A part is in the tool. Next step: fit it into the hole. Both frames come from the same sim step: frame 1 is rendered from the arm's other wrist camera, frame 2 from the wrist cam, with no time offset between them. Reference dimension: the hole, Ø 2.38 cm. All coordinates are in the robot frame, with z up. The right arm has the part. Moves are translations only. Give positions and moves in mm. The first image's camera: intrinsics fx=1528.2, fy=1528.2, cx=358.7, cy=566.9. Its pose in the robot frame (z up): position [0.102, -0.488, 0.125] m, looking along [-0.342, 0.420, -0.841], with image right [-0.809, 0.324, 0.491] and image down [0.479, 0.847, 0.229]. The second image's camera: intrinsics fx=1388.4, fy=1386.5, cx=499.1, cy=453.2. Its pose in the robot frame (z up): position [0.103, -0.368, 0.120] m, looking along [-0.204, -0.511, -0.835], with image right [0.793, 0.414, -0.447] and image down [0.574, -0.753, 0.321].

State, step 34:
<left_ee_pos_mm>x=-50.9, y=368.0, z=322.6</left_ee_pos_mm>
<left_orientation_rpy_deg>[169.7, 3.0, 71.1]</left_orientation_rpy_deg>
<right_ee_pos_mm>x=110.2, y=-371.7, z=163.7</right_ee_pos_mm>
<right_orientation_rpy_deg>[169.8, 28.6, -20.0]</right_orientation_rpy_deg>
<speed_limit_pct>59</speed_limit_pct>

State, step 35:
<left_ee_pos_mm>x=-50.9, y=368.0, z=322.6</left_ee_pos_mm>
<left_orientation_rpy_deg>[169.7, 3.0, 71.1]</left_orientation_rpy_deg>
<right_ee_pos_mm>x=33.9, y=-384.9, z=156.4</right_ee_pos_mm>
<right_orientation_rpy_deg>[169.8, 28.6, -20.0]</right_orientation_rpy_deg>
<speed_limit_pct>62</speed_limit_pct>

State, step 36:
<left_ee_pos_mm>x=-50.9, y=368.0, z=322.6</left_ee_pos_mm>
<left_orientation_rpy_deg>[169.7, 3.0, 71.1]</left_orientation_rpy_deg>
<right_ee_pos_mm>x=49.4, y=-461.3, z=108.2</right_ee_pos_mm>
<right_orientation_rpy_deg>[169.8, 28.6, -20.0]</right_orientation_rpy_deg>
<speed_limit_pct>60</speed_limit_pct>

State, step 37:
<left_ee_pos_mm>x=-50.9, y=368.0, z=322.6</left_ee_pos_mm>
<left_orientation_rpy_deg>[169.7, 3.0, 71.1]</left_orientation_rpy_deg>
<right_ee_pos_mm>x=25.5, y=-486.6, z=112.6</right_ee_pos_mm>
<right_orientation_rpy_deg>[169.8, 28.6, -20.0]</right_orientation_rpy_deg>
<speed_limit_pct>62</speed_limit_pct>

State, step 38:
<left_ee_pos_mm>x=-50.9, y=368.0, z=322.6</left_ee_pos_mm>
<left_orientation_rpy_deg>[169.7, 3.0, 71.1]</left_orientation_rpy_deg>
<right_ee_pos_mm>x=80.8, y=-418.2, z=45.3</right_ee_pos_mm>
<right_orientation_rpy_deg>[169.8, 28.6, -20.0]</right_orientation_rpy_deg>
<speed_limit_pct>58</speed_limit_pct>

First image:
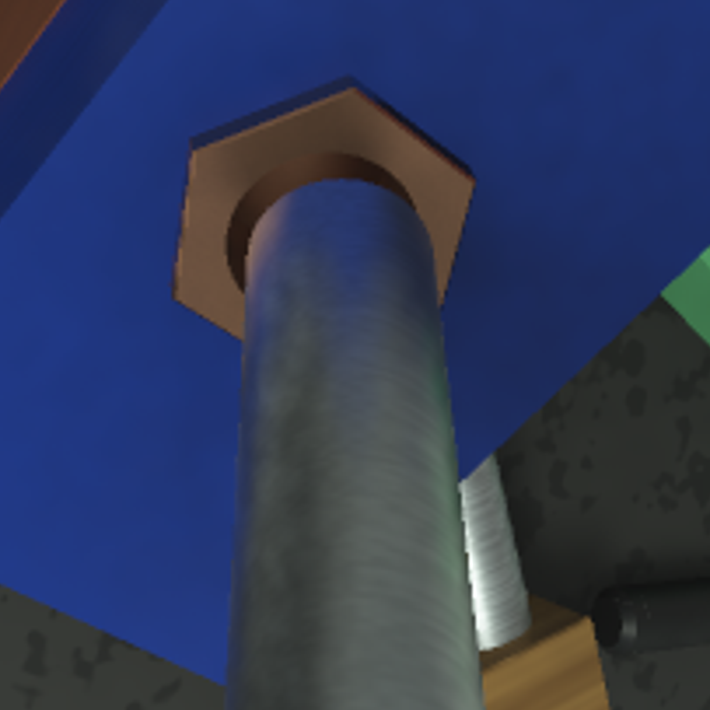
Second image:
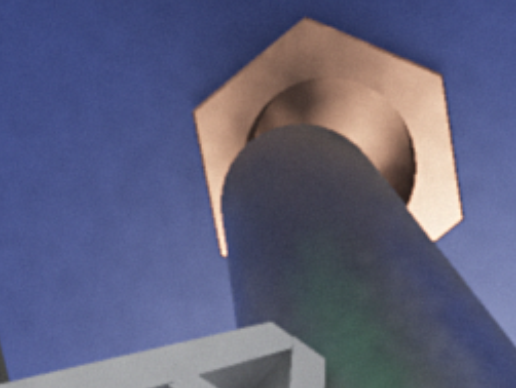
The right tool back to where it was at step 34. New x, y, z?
x=110.2, y=-371.7, z=163.7
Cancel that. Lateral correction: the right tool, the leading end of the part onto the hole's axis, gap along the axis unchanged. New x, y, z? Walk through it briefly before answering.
Now at x=80.8, y=-418.2, z=45.3
Move by x=0.7, y=4.8, z=-2.1
x: 80.8 + 0.7 = 81.5
y: -418.2 + 4.8 = -413.4
z: 45.3 - 2.1 = 43.2
Final answer: x=81.5, y=-413.4, z=43.2
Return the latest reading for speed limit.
58%
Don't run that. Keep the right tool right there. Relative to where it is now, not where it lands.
x=0.0, y=0.0, z=0.0
